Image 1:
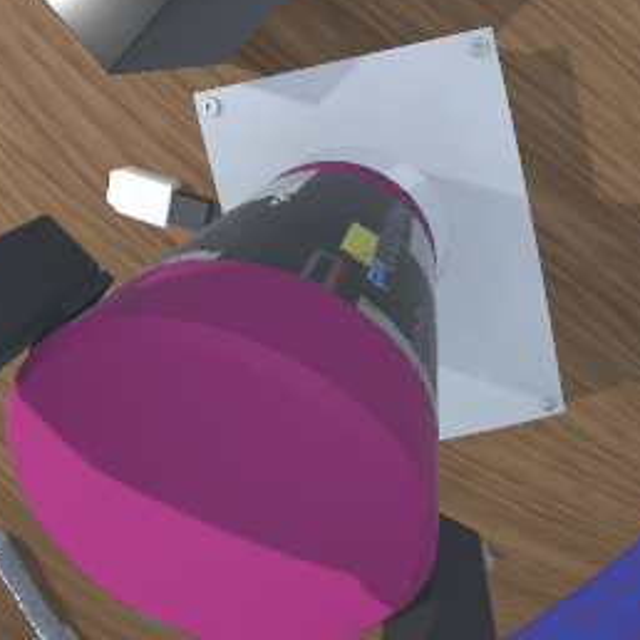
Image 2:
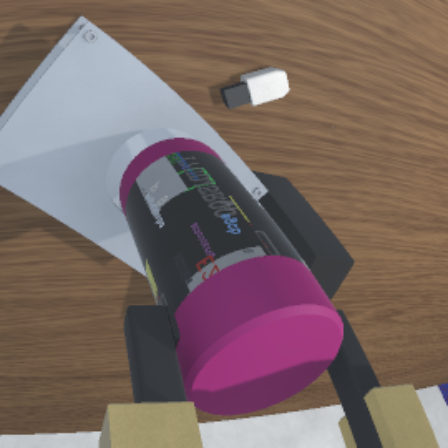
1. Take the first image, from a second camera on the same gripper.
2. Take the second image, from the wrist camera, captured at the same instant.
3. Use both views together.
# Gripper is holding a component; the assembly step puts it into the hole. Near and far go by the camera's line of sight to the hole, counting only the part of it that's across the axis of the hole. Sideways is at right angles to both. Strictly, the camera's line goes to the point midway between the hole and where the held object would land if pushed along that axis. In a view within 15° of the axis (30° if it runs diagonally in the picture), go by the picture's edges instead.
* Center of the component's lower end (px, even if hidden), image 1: (336, 256)
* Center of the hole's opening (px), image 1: (354, 239)
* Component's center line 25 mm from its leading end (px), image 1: (321, 284)
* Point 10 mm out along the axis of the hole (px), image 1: (351, 249)
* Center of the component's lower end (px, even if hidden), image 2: (173, 187)
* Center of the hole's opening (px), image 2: (160, 178)
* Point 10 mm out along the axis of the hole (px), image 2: (165, 187)
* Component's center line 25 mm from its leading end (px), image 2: (188, 212)
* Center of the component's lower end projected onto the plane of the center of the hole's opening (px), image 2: (166, 174)
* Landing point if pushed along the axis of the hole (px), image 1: (341, 240)
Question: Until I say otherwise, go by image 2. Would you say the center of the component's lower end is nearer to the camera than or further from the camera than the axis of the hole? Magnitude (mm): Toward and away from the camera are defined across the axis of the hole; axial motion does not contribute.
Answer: 1.0 mm nearer
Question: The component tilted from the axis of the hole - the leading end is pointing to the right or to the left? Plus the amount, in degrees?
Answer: 2° left
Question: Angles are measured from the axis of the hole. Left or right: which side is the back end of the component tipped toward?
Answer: Right
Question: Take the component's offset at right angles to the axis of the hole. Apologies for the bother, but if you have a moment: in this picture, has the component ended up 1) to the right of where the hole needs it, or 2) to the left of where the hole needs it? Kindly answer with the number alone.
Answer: 1
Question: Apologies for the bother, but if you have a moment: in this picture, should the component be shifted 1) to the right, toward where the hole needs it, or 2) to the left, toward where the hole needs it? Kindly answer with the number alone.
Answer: 2
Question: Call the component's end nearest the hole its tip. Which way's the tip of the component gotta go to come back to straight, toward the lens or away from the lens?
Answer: Away
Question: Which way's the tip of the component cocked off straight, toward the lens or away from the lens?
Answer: Toward
